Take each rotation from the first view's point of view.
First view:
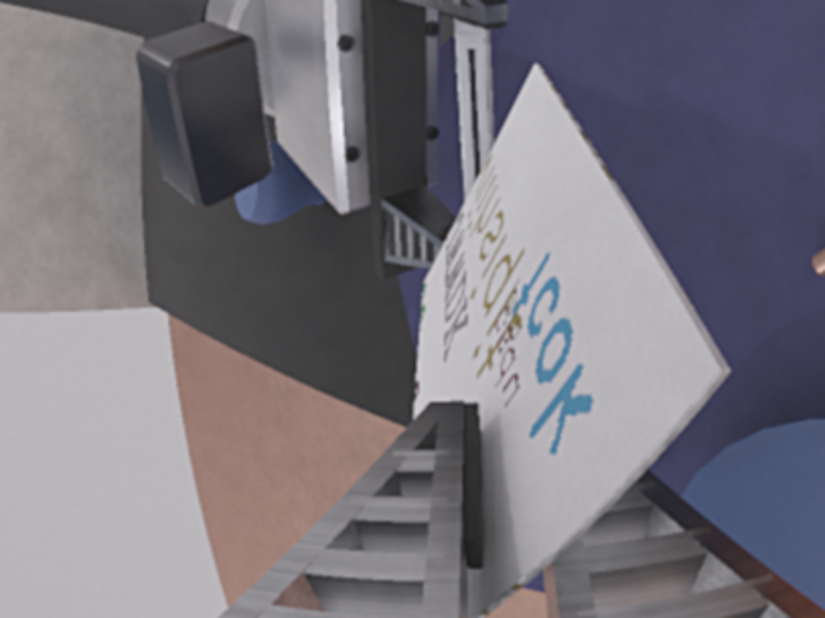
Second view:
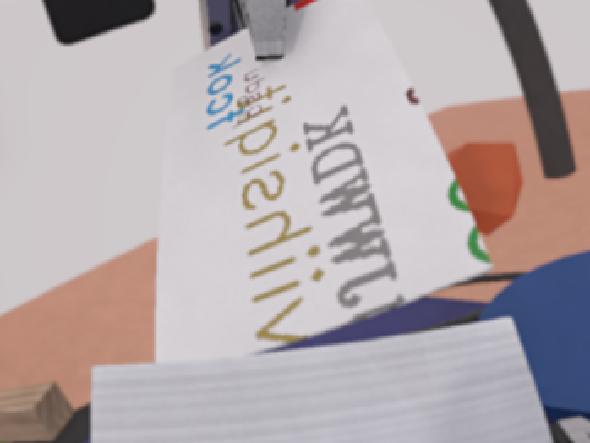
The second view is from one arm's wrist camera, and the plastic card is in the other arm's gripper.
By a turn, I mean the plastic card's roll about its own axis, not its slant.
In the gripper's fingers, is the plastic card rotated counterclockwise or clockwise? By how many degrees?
clockwise, 28 degrees
